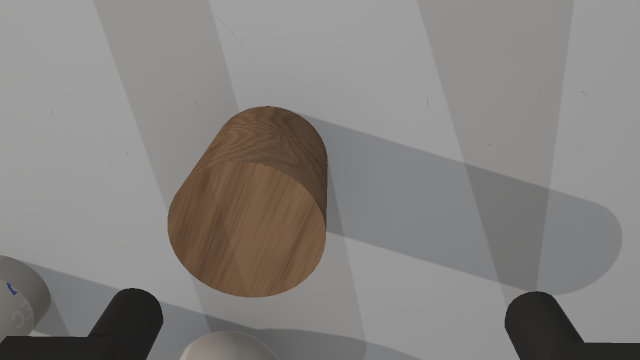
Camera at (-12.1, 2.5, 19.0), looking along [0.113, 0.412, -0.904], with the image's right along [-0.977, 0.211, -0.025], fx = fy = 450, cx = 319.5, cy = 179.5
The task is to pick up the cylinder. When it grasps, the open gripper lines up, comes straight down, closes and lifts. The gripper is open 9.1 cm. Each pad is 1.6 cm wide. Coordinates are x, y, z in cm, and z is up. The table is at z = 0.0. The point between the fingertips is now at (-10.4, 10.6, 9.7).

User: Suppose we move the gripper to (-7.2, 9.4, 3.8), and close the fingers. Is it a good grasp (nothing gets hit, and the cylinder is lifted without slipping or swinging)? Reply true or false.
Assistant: true

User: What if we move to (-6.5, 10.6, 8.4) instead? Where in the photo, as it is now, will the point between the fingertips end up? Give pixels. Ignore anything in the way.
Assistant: (207, 300)

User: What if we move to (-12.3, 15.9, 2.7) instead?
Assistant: (396, 287)

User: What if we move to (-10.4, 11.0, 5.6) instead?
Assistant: (334, 240)
